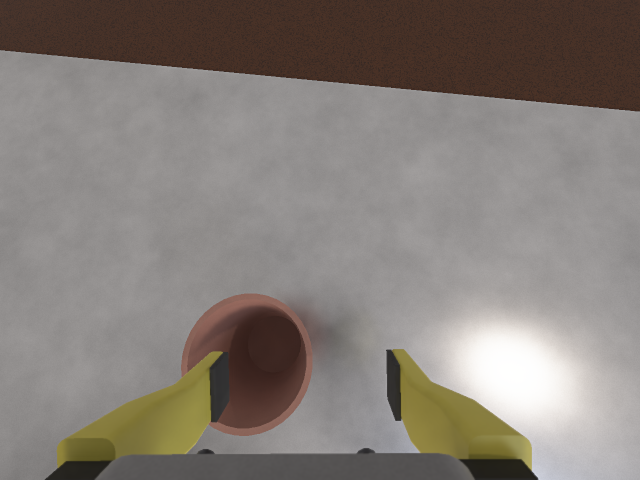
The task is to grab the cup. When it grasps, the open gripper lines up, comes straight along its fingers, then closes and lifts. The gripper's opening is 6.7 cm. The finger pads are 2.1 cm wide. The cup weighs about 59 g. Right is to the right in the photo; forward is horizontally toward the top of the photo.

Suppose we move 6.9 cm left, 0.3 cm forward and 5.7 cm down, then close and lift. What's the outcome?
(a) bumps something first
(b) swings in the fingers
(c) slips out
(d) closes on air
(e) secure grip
e

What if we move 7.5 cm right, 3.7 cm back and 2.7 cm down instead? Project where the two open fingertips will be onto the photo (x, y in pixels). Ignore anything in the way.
(397, 446) and (539, 445)

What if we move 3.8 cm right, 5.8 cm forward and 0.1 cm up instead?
(318, 242) and (462, 238)

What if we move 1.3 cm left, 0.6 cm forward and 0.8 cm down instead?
(209, 358) and (354, 356)

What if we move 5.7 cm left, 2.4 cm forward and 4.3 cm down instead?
(163, 315) and (273, 313)
